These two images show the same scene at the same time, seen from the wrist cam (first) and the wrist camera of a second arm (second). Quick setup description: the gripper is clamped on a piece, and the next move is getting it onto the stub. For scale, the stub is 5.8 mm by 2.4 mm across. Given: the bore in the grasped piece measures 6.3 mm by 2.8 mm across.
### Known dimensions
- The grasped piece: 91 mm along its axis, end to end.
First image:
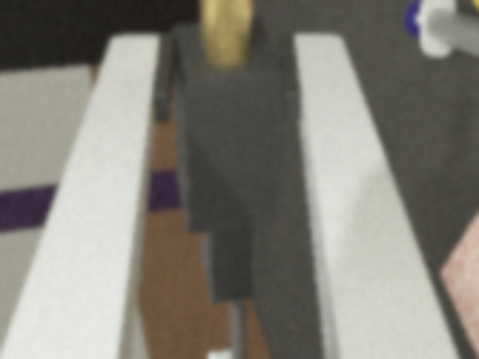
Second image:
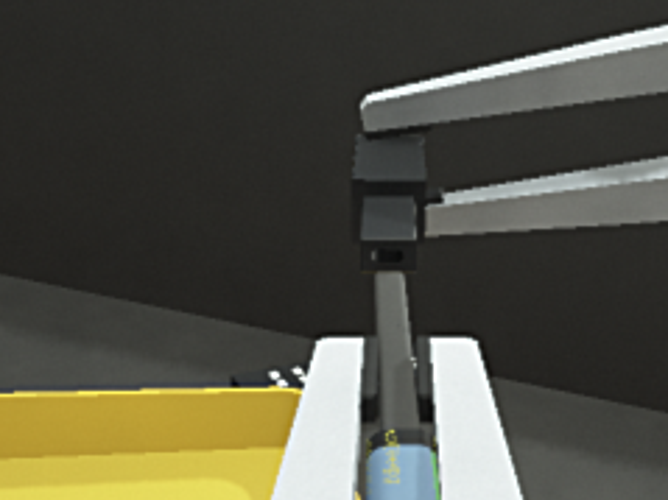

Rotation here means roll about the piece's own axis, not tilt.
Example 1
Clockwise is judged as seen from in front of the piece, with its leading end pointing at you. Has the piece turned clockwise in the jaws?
yes
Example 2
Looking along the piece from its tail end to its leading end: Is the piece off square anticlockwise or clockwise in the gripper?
anticlockwise
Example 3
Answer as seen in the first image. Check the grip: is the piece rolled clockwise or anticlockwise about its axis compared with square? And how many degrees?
anticlockwise, 9.5°
